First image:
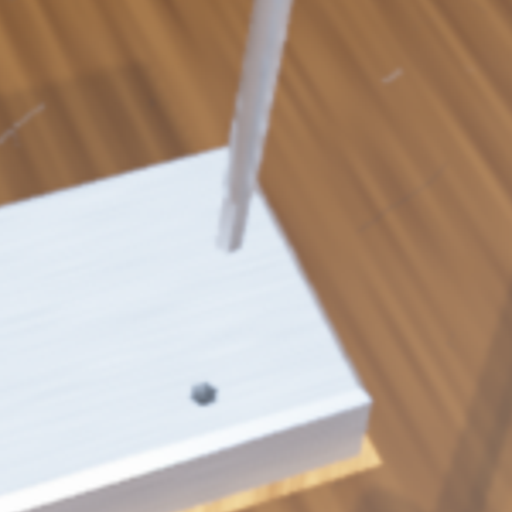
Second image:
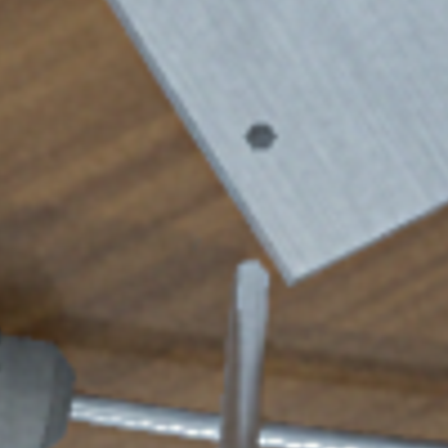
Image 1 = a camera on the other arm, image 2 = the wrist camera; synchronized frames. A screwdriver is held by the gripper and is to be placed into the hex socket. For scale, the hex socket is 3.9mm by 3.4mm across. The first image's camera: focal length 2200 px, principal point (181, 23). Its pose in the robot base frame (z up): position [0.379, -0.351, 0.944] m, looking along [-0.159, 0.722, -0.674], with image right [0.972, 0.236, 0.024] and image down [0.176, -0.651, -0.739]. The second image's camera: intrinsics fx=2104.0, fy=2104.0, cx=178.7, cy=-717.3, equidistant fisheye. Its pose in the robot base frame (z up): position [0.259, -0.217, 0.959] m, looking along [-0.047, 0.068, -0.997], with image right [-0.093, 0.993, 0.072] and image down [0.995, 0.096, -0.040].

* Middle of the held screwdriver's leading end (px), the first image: (228, 242)
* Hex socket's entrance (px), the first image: (203, 394)
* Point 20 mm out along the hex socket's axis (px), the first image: (213, 298)
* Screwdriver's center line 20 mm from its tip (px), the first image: (247, 136)
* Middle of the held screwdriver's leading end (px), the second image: (250, 274)
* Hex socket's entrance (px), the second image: (260, 137)
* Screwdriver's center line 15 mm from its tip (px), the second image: (245, 349)
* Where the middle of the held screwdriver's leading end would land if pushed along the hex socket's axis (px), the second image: (240, 145)
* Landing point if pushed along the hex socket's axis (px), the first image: (209, 411)
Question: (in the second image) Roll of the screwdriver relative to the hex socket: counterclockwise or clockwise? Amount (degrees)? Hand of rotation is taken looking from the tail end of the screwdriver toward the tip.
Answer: Unclear from this view: probably between 14° clockwise and 18° counterclockwise. A closer look or another angle would help.
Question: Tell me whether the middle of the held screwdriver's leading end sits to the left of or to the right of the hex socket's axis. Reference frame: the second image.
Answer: Left
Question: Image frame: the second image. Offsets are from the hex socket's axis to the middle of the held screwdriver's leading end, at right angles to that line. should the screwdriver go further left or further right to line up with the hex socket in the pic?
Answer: further right
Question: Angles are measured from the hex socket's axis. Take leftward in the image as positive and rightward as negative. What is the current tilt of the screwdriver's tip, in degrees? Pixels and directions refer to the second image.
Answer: -4°
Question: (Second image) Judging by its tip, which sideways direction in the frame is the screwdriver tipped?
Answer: Right
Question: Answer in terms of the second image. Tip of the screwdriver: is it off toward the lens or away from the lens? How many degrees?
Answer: Toward the lens, 2°
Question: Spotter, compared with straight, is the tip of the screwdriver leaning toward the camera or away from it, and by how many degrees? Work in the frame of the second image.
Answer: Toward the camera, 2°
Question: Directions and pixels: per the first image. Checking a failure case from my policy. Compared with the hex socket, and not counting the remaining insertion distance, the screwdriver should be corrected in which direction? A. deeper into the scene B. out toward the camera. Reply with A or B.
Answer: A
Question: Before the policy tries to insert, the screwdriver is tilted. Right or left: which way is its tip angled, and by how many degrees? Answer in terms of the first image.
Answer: Left, 2 degrees
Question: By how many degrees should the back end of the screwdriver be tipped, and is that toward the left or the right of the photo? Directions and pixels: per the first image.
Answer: 2°, toward the left.
